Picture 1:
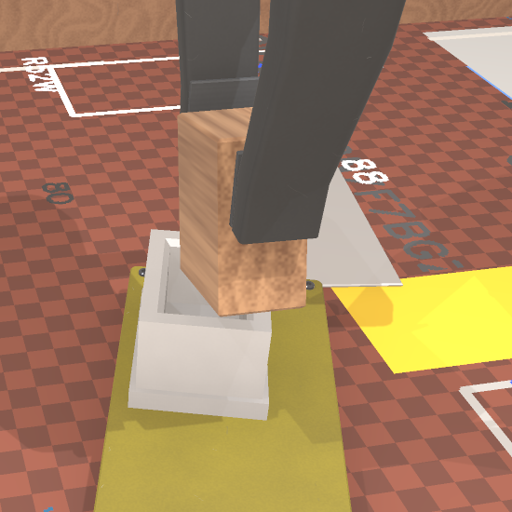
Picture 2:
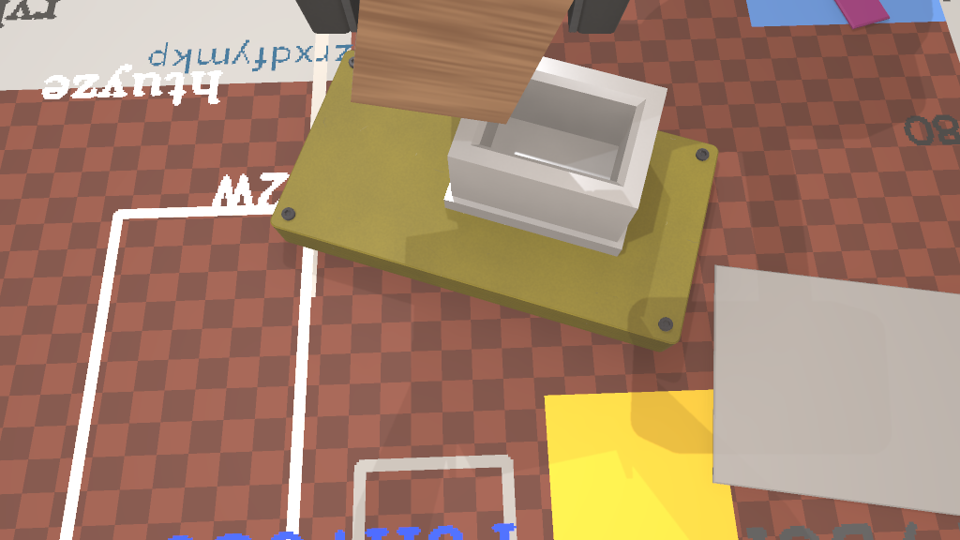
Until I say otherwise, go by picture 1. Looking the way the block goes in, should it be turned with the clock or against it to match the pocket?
With it
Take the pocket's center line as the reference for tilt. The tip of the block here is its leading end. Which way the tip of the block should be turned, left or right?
It should be turned to the left.
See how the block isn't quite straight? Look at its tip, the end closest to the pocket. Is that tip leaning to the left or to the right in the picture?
Right
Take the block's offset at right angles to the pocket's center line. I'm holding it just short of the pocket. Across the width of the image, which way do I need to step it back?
To the left.
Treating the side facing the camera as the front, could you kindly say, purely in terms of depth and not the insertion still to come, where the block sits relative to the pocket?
In front of it
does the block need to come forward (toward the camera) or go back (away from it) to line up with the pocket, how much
back, 34 mm
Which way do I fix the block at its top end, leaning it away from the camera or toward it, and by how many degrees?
Toward the camera, 13°
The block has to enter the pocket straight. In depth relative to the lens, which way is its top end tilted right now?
Away from the lens
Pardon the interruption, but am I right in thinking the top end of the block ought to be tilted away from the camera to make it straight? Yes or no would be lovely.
No
